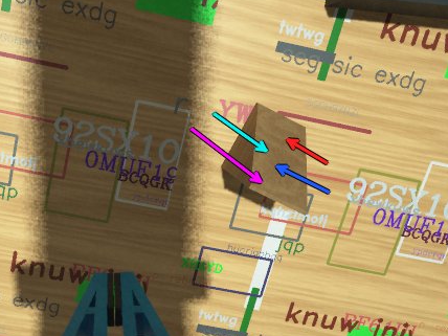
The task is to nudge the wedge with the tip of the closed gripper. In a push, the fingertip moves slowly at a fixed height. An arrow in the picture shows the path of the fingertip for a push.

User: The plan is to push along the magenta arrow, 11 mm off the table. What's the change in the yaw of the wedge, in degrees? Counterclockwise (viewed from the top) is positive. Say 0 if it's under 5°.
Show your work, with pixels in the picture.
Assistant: The push goes from (192, 129) to (260, 181).
In the picture, it goes mostly right.
The center of mass is at (267, 161). Projected to the push's height, it's at (263, 159).
The push's line passes below the center of mass.
Pushing right, below the center of mass, turns it counterclockwise.
Answer: 52
